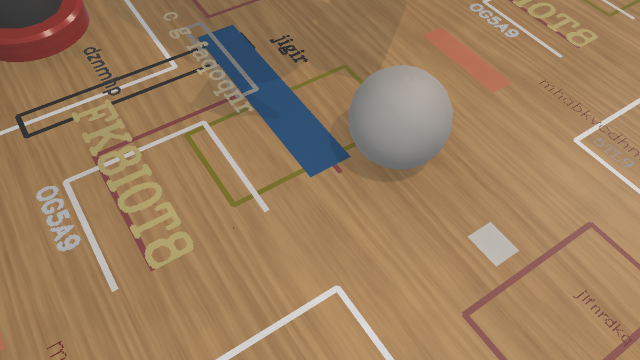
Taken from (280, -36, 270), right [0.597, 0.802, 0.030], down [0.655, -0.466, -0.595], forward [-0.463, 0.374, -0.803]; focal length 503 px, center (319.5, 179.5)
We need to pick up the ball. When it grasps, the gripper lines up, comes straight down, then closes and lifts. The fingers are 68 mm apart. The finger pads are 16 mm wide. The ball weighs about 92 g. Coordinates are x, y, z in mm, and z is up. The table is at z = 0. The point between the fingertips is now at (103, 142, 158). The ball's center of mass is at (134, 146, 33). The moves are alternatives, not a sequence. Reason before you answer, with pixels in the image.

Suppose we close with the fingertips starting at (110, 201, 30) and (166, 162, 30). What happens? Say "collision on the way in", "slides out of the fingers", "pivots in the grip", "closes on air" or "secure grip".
Open fingertips: (433, 68) and (451, 140)
Their height above the table: 30 mm
Way in: a finger hits the ball at (445, 122).
Answer: collision on the way in

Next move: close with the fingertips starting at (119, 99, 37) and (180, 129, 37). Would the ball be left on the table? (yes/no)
Open fingertips: (328, 131) and (432, 173)
Their height above the table: 37 mm
Way in: clear.
The fingers overlap it by 14 mm from their tips.
They meet a corner or a slope.
That's too steep for friction to hold.
Answer: yes
